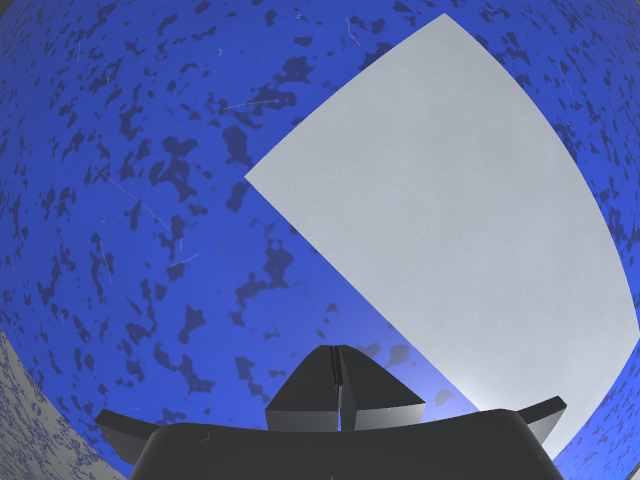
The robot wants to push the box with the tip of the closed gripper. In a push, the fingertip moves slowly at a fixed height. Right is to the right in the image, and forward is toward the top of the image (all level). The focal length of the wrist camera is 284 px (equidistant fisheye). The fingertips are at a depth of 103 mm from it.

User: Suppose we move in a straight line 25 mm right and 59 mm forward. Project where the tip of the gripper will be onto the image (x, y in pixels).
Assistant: (400, 202)

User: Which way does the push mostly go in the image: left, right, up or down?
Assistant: up

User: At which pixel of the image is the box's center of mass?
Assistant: (515, 284)

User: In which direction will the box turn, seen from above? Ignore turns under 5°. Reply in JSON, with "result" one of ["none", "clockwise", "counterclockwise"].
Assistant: {"result": "clockwise"}

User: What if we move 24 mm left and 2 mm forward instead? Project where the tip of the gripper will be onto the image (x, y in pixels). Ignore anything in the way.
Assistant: (269, 351)

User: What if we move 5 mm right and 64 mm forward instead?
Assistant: (347, 189)

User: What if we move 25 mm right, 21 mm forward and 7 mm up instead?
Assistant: (405, 307)

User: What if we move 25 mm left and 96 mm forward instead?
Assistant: (268, 108)
